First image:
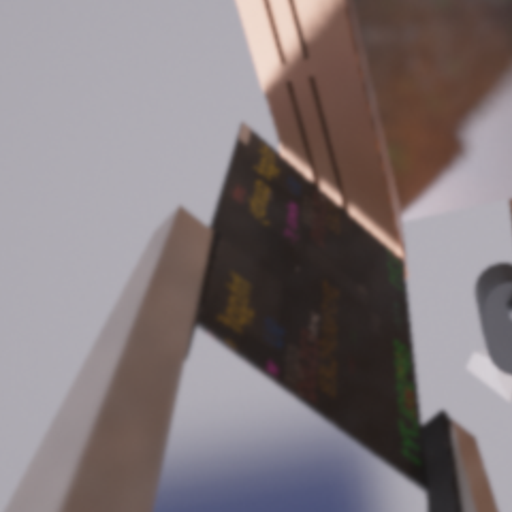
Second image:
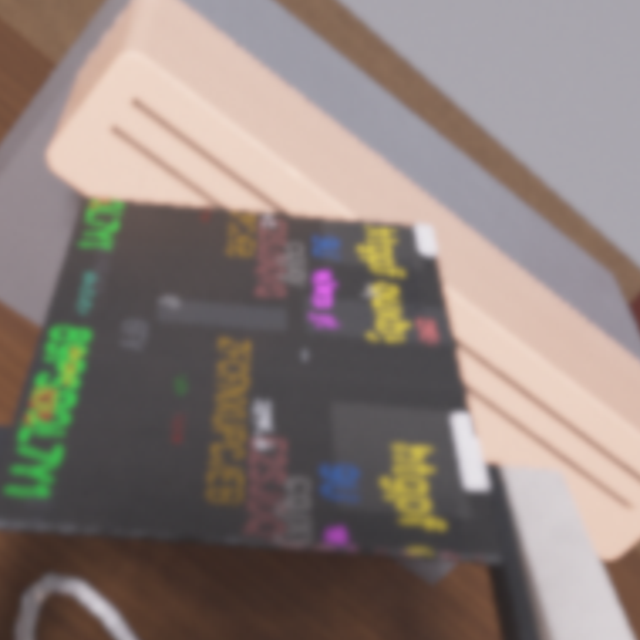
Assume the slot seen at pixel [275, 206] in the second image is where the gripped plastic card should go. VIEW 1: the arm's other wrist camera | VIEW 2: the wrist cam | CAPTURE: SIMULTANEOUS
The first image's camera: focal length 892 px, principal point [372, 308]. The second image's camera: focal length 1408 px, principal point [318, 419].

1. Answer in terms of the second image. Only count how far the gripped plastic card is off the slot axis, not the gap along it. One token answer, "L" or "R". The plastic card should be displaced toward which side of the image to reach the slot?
R

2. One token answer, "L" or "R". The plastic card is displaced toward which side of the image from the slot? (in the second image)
L

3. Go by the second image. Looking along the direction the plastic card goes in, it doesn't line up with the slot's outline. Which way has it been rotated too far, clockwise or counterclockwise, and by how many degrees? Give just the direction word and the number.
counterclockwise 33

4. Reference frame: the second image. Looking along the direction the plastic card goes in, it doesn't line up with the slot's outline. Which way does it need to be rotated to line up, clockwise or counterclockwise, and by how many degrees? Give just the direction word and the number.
clockwise 33
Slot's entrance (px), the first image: [317, 186]
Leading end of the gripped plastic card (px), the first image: [326, 194]
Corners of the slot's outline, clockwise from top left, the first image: [286, 85], [292, 84], [345, 276], [339, 277]
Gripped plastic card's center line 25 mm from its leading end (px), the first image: [323, 240]
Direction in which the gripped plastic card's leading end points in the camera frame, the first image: [-0.02, -0.52, 0.85]
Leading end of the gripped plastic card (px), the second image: [258, 212]
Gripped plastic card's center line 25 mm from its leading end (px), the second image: [255, 283]
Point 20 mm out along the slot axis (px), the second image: [274, 261]
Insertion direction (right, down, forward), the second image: [-0.02, -0.52, 0.85]
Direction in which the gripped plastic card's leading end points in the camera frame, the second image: [-0.02, -0.52, 0.85]
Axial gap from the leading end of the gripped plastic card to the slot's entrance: 1.7 mm
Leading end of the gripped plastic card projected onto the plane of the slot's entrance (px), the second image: [258, 208]
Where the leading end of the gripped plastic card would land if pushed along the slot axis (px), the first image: [326, 191]
